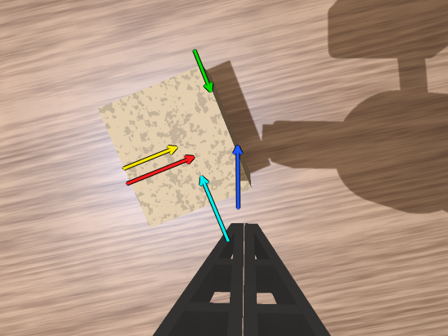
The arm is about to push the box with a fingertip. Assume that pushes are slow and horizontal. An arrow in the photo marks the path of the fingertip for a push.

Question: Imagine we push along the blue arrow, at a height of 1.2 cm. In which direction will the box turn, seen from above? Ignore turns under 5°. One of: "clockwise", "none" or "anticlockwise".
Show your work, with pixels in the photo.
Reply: The push goes from [238, 207] to [237, 146].
In the photo, it goes mostly up.
The center of mass is at [183, 144]. Projected to the push's height, it's at [187, 142].
The push's line passes right of the center of mass.
Pushing up, right of the center of mass, turns it counterclockwise.
Answer: anticlockwise
